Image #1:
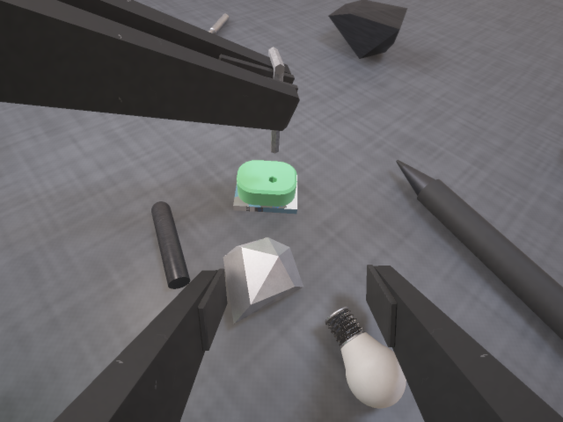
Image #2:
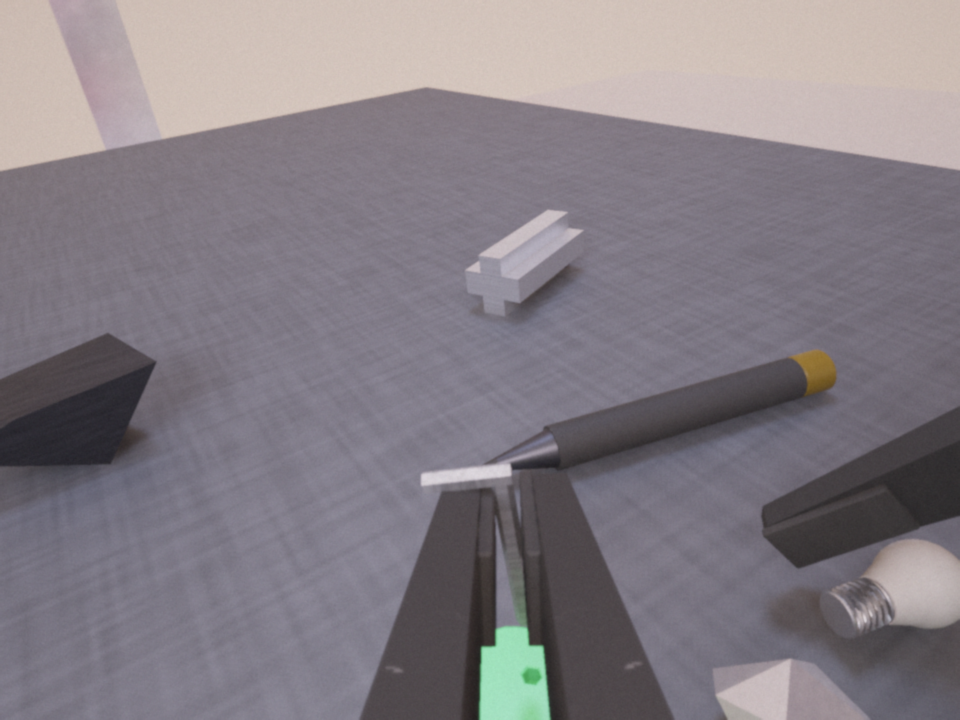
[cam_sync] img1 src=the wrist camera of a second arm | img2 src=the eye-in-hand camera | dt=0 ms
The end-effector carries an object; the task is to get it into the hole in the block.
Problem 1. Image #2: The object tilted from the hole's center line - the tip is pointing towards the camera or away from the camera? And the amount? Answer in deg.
0 degrees
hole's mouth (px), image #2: x=531, y=675
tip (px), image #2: x=526, y=619
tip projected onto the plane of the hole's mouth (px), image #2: x=531, y=675
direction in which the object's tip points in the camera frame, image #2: [0.15, 0.85, 0.50]
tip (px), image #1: x=274, y=151
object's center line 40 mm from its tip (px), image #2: x=500, y=477
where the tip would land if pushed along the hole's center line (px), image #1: x=272, y=179
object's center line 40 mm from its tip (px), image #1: x=278, y=68
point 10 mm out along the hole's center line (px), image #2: x=529, y=647

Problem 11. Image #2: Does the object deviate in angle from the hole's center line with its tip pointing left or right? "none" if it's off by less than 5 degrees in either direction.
none

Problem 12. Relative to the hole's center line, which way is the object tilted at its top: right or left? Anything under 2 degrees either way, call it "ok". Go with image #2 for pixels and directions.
left
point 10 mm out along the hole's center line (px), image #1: x=273, y=165
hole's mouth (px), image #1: x=272, y=179

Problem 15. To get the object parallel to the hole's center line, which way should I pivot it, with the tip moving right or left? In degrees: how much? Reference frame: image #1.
0 degrees

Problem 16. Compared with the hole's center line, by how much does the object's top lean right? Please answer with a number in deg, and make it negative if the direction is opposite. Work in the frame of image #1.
0
